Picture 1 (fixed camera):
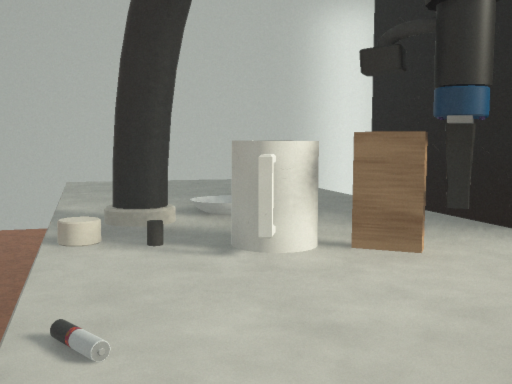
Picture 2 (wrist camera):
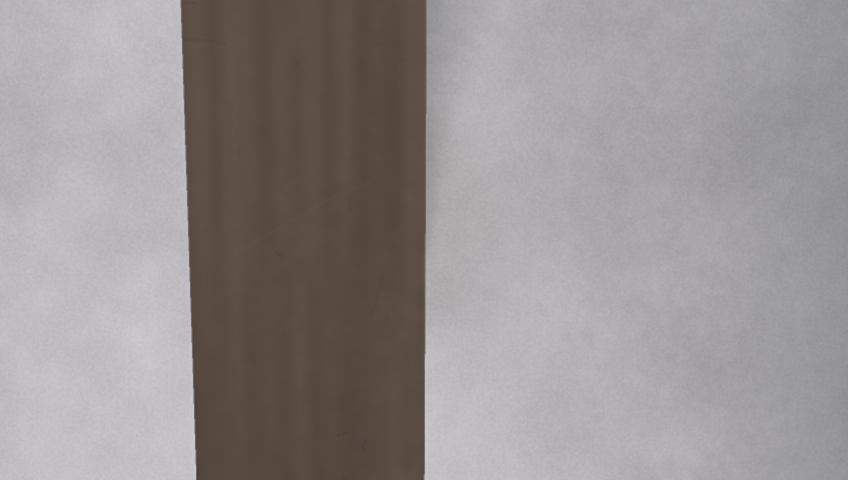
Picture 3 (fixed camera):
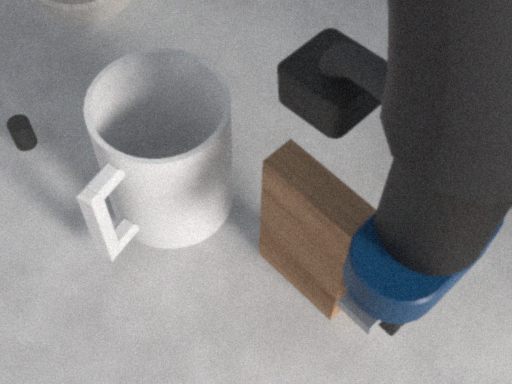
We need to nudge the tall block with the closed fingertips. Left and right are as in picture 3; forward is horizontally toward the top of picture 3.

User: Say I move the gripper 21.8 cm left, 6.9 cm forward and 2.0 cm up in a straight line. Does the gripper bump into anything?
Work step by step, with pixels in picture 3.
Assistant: Path of the gripper's tip: (388, 316) to (25, 194)
Height above the table: 4.4 cm to 6.4 cm
After 2.1 cm, a finger hits the tall block at (379, 214).
Answer: Yes.
